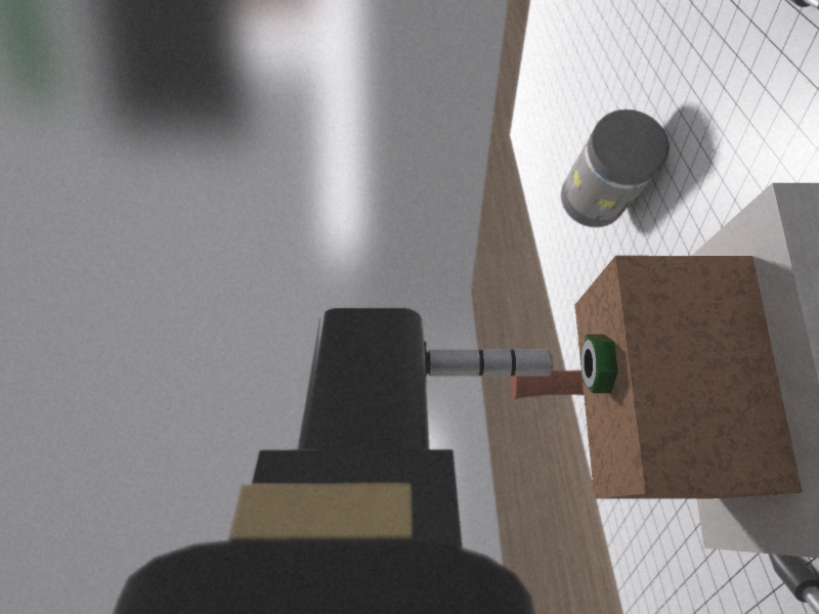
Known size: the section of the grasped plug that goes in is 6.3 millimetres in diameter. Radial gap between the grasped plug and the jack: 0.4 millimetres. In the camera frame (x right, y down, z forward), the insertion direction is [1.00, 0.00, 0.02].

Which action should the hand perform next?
It's lined up and straight, so push it straight in.
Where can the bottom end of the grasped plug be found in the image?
(550, 362)
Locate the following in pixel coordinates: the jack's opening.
(588, 363)
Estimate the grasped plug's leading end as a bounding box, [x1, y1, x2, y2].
[548, 353, 553, 372]
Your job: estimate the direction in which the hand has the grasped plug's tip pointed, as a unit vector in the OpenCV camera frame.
[1.00, 0.00, 0.02]
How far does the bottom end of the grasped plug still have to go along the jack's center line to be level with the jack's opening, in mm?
9.1 mm
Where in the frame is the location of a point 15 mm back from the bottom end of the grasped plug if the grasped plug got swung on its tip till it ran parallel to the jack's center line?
(488, 362)
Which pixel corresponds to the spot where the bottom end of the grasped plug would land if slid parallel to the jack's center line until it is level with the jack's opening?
(588, 362)
